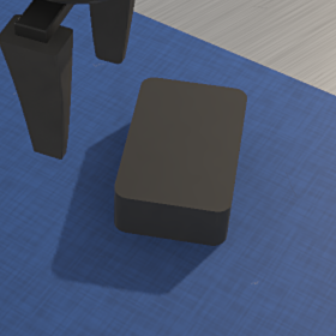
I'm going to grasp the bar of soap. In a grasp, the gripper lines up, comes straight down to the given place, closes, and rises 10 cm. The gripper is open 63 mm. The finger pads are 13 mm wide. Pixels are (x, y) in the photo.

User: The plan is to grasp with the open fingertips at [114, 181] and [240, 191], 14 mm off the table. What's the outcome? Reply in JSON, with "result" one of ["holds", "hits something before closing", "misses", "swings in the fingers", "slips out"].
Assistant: {"result": "holds"}
